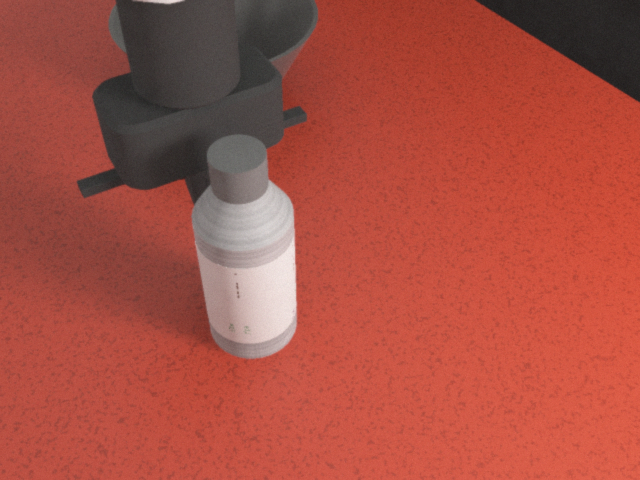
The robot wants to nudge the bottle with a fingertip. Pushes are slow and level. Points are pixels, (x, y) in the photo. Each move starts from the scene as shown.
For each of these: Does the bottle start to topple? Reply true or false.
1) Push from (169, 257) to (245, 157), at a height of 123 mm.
true
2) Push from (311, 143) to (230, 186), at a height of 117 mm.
true
